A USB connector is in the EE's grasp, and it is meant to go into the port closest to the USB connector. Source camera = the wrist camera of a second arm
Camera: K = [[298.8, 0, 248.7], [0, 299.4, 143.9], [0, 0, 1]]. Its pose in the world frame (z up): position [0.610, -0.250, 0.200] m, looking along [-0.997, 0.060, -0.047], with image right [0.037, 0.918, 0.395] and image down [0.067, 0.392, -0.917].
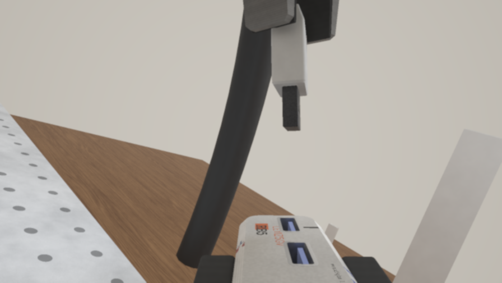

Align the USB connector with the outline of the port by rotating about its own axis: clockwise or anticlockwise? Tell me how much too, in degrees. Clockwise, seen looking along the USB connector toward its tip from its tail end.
13 degrees anticlockwise

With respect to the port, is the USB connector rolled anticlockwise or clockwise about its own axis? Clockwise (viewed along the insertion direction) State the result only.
Clockwise

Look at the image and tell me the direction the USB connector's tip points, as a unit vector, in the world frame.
[0.13, 0.40, -0.91]

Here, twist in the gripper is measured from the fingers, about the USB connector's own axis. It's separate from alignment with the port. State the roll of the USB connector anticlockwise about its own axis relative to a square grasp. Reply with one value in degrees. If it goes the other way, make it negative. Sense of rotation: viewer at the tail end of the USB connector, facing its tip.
30

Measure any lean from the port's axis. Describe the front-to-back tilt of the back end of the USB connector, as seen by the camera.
Leaning away from the camera

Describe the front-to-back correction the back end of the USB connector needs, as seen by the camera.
Leaning toward the camera

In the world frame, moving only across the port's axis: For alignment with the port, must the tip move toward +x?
No

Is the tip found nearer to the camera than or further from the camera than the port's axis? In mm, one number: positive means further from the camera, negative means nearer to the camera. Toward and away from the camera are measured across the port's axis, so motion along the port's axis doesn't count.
-3.1

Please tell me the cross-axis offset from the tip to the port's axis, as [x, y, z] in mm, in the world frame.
[-3.2, 0.0, 0.0]

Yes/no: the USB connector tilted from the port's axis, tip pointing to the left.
No

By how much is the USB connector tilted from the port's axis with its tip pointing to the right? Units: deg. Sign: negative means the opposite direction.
2

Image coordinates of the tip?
(292, 129)

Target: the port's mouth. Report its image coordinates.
(289, 224)

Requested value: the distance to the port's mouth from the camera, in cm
10.2 cm

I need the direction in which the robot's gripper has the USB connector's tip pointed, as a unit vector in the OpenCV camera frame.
[0.01, 1.00, -0.07]

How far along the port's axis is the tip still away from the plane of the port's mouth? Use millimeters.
30.9 mm

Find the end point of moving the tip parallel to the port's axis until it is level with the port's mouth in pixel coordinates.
(290, 227)
